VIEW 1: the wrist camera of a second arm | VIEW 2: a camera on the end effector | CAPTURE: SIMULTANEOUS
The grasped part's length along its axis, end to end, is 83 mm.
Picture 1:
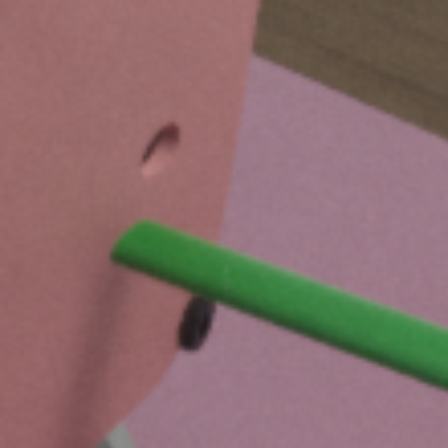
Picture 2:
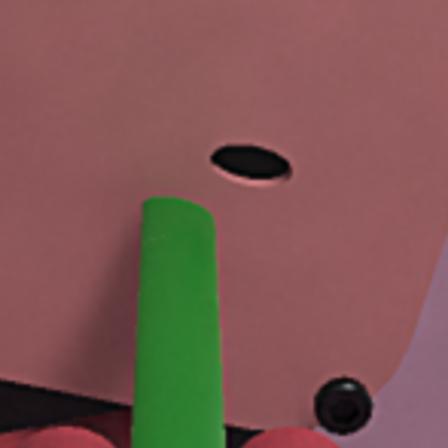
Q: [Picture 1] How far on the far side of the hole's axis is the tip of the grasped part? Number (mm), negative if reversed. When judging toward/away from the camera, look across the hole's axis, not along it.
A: -3.2
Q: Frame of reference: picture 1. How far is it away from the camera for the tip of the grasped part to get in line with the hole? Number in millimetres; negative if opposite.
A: 3.2
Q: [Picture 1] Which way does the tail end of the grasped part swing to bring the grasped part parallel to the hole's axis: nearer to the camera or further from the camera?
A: further
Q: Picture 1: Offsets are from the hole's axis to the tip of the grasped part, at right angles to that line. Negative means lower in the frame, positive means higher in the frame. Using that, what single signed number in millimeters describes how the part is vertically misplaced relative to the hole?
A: -8.9 mm
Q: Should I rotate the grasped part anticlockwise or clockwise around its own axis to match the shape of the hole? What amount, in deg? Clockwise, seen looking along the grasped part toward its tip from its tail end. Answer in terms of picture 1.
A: anticlockwise, 1 degree
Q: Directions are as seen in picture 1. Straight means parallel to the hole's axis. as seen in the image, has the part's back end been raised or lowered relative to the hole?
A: it's been lowered.
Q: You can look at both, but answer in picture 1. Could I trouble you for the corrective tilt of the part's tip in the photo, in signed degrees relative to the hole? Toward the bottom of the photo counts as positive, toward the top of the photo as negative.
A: +2°
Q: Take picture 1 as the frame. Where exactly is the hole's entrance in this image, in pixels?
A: (161, 149)
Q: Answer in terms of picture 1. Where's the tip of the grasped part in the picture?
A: (133, 241)
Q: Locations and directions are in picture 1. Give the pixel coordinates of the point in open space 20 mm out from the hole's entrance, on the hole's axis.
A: (359, 208)
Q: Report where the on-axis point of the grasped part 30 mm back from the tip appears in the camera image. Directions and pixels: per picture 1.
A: (432, 354)
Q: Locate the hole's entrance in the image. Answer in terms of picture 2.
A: (251, 165)
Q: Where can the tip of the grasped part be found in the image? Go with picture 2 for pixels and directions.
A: (178, 214)
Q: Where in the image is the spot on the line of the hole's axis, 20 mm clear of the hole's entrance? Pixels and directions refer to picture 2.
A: (276, 245)
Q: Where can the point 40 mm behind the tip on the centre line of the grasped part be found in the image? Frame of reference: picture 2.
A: (178, 393)
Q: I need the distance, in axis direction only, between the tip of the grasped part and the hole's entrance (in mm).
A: 1.1 mm
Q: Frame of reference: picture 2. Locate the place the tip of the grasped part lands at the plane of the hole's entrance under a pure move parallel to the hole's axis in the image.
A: (177, 209)
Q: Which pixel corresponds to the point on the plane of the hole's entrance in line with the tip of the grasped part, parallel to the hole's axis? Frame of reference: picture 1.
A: (122, 238)
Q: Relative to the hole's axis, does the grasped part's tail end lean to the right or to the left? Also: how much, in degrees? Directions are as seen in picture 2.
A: left, 5 degrees
